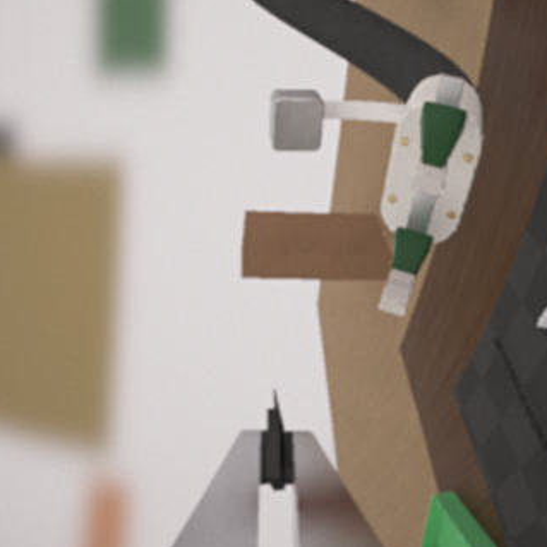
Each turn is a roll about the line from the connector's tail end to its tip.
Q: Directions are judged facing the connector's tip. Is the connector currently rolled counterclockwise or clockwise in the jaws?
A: Clockwise
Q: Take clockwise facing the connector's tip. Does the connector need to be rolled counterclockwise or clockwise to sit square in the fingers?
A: Counterclockwise
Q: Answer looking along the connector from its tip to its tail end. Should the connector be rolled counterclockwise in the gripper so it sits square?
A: Yes
